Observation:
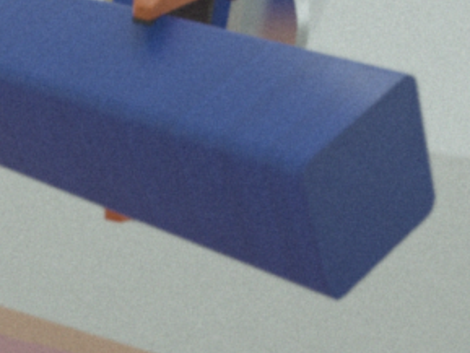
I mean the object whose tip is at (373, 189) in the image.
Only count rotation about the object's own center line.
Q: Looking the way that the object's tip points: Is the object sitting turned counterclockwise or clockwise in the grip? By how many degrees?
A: 26.8° clockwise
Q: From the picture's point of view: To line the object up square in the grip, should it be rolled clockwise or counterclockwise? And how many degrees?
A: 26.8° clockwise
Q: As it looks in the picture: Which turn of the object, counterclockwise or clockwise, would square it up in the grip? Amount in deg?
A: 26.8° clockwise
